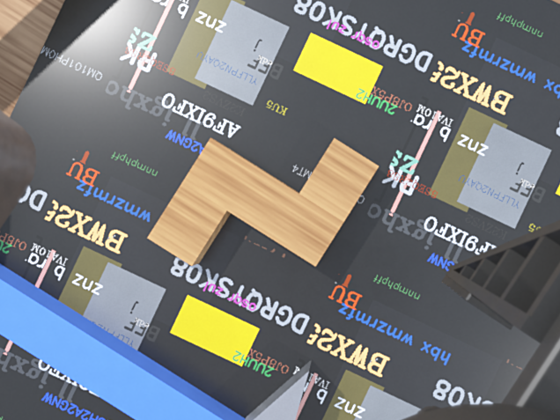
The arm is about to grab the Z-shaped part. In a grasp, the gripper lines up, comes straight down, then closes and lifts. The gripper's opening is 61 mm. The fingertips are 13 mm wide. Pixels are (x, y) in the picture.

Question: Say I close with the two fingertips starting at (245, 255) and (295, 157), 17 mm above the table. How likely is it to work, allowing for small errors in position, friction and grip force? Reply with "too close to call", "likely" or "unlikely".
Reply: too close to call
